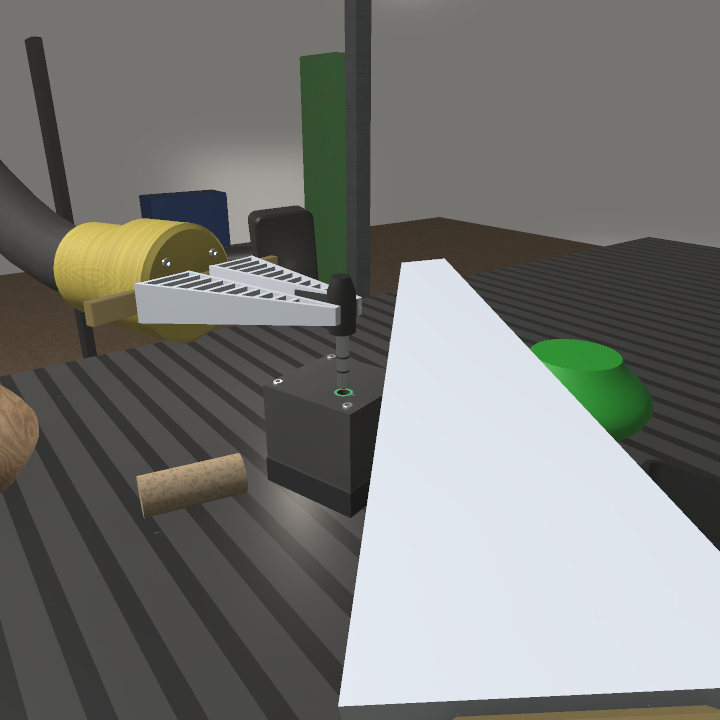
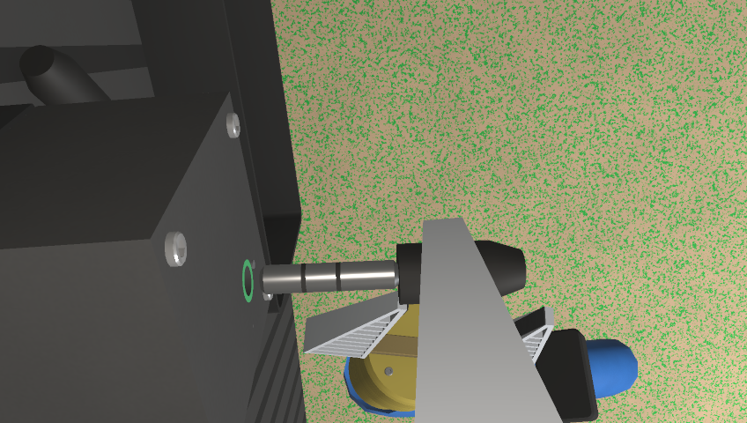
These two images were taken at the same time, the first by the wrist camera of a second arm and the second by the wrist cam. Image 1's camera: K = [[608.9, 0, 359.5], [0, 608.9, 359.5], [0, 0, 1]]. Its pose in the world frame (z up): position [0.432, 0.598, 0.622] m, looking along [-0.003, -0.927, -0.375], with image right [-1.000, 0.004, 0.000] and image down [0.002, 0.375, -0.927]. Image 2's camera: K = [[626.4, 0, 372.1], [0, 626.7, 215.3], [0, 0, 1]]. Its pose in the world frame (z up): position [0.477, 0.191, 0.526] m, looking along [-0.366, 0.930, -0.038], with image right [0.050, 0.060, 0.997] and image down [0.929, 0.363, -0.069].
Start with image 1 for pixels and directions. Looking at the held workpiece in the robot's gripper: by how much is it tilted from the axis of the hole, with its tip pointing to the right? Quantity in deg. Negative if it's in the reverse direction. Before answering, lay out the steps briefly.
Tip at x=343, y=386
50 mm back along its center line: x=341, y=290
If it were straight, that would be at x=342, y=289
The difference has a component of 1.1 px to the left
At about 2.16 px/mm, that's 1.1 / 2.16 = 0.5 mm
Its back end leans asin(0.5 / 50) = 1° that way, so its tip points to the right
Answer: 1

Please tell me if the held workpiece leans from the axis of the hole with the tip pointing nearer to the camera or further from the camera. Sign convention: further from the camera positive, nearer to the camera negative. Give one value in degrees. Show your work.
Tip at x=343, y=386
50 mm back along its center line: x=341, y=290
If it were straight, that would be at x=342, y=289
The difference has a component of 1.5 px nearer to the camera
At about 0.58 px/mm, that's 1.5 / 0.58 = 2.6 mm
Its back end leans asin(2.6 / 50) = 3° that way, so its tip points further from the camera
Answer: 3

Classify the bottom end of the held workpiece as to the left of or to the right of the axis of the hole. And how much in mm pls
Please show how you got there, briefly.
Tip at x=343, y=386, hole at x=343, y=392
Gap along the axis ≈ 3.0 mm
Pushed straight in, it lands at x=343, y=392
Its miss has a component of 0.0 px to the right
Scale that way ≈ 2.01 px/mm
Offset = 0.0 / 2.01 = 0.0 mm
Answer: 0.0 mm

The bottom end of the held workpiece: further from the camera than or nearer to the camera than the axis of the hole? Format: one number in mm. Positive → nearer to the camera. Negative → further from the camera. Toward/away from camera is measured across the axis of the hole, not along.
0.0
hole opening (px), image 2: x=247, y=280
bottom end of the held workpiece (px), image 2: x=261, y=279
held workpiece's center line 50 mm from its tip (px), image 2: x=489, y=270
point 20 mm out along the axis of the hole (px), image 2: x=338, y=274
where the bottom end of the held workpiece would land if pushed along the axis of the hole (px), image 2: x=247, y=280
